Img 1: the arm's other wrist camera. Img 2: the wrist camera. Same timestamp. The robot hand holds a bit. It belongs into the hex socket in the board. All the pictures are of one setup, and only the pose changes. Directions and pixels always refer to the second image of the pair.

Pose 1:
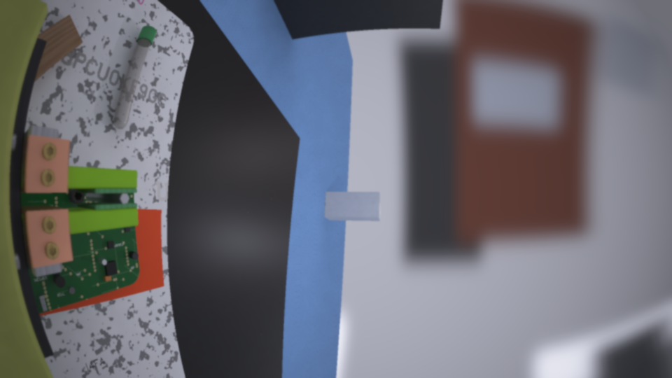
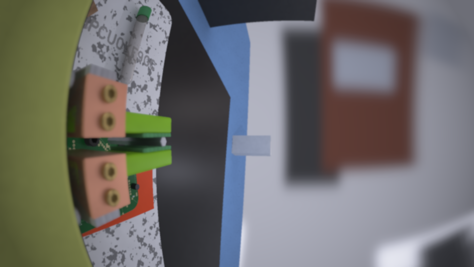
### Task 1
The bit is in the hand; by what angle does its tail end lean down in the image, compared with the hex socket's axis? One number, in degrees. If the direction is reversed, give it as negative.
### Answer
0.0

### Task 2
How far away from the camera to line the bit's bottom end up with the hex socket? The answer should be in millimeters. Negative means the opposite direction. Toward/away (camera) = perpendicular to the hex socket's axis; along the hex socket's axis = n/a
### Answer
0.0

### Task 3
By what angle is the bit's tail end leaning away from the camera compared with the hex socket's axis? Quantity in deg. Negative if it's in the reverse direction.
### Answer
0.0

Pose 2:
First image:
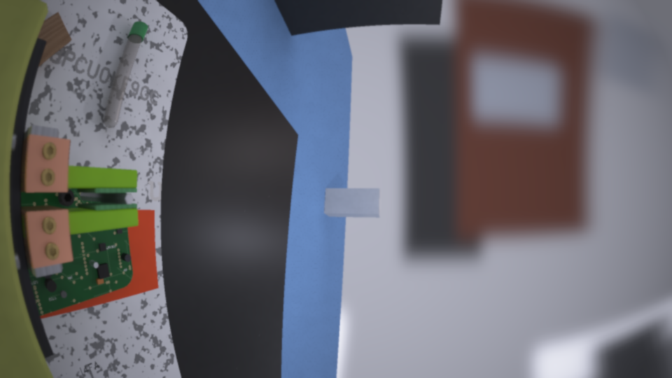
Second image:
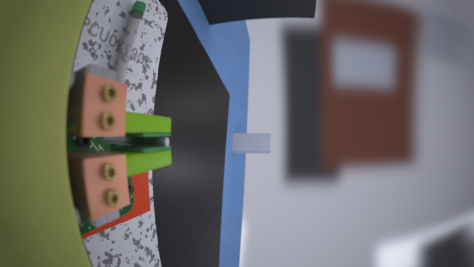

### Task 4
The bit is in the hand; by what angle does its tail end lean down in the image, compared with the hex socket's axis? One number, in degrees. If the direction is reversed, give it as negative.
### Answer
+0.5

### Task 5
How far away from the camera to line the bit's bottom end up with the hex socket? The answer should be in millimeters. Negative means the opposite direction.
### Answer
-2.7

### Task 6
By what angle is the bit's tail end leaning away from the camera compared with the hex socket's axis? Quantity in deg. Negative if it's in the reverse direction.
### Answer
+8.7

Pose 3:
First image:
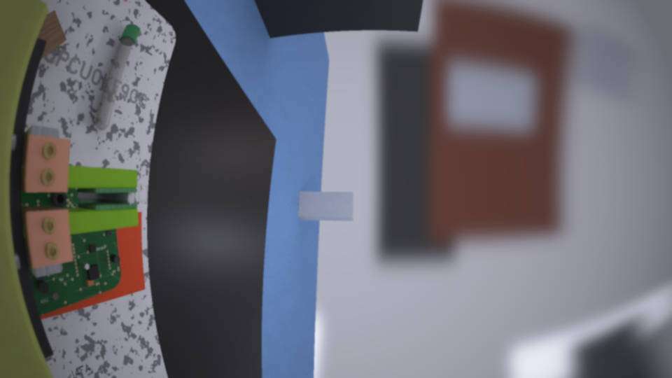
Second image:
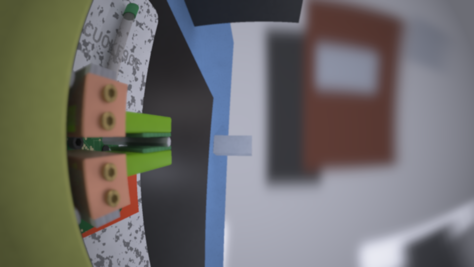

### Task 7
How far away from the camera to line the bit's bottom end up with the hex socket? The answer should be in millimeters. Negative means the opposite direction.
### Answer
-2.5

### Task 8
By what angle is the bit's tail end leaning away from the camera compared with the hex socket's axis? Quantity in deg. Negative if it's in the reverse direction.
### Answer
+6.8

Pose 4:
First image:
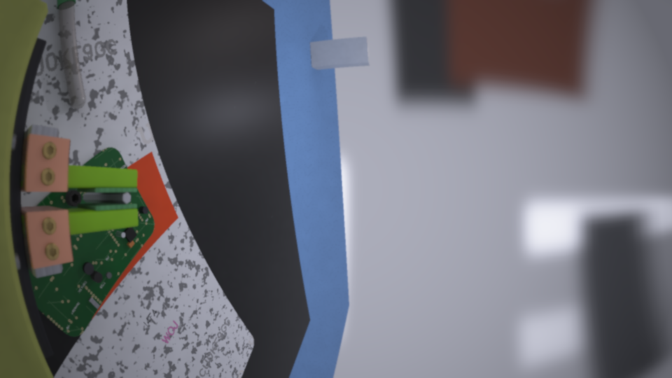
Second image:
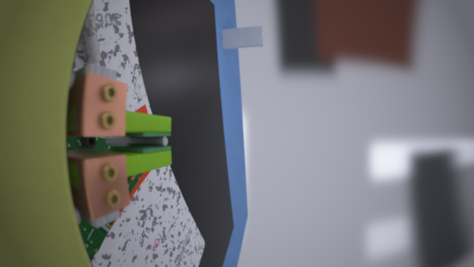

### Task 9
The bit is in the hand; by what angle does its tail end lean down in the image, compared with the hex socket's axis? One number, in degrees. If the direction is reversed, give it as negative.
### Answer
-0.8

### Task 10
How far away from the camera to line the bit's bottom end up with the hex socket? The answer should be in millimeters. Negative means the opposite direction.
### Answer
+1.0

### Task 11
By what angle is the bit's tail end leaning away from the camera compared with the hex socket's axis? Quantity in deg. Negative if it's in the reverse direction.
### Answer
+2.9
